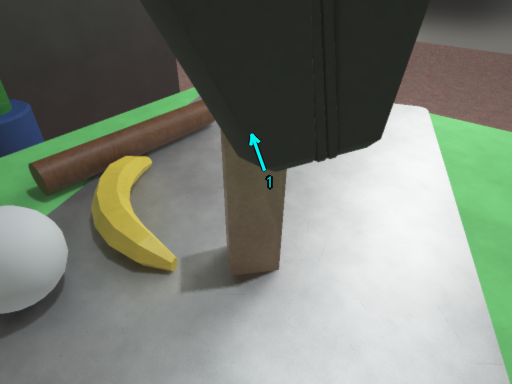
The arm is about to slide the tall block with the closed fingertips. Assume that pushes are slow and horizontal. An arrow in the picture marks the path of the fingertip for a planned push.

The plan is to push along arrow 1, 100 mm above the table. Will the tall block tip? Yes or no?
Yes

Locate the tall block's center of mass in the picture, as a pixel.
[252, 195]
